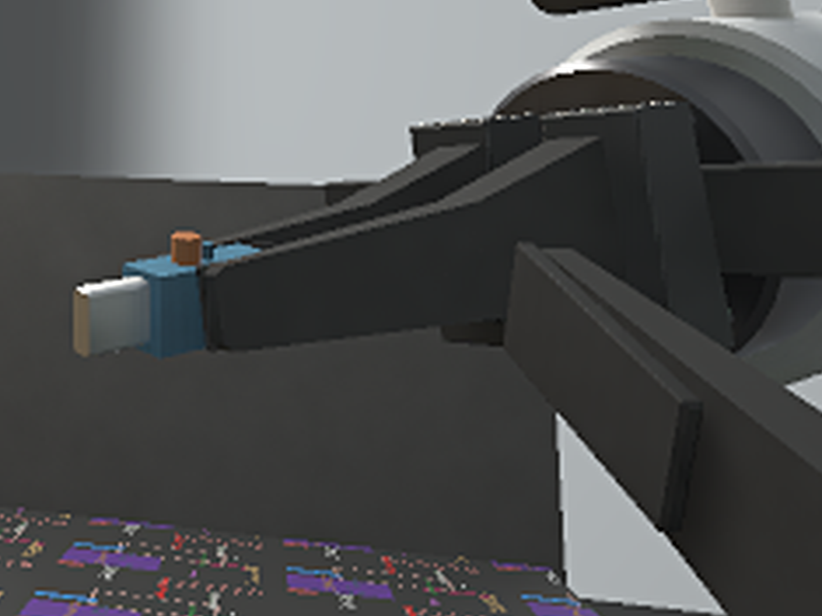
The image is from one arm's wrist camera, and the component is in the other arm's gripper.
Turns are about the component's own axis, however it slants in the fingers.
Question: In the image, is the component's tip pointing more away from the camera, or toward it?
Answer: Toward
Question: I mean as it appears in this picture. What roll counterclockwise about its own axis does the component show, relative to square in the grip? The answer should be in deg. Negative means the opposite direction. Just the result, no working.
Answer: -11
